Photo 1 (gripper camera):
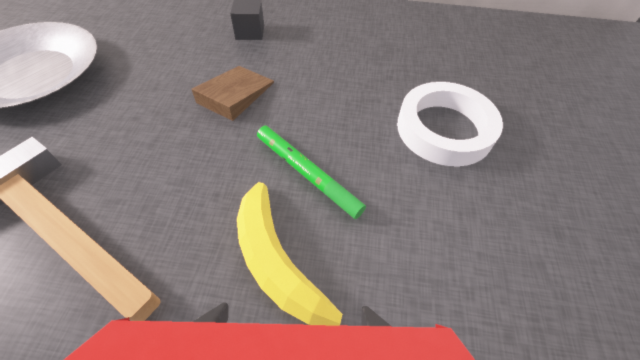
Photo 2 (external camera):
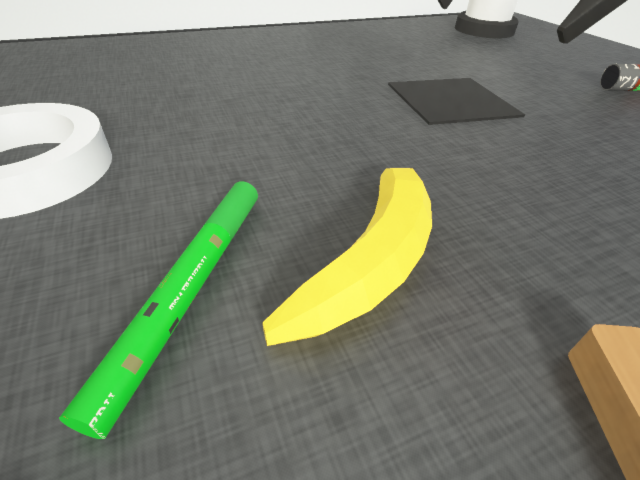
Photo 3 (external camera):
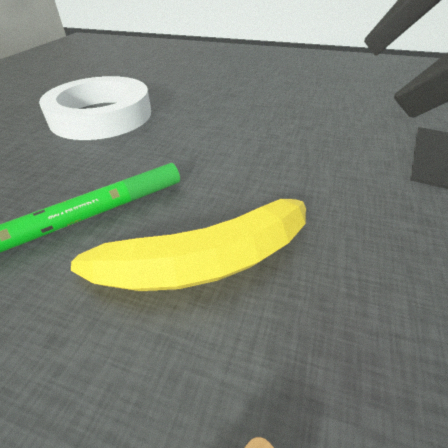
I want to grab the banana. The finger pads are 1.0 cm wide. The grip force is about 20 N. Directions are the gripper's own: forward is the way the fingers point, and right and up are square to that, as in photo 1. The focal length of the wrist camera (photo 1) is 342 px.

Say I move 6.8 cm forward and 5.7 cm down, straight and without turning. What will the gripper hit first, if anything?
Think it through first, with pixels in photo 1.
Path of the gripper's tip: (295, 313) to (299, 346)
Height above the table: 10.2 cm to 1.3 cm
Nothing is in the way.
Answer: Nothing

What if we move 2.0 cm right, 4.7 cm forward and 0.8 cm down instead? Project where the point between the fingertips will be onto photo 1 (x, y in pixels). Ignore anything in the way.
(331, 291)

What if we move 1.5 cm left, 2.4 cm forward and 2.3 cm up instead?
(272, 253)
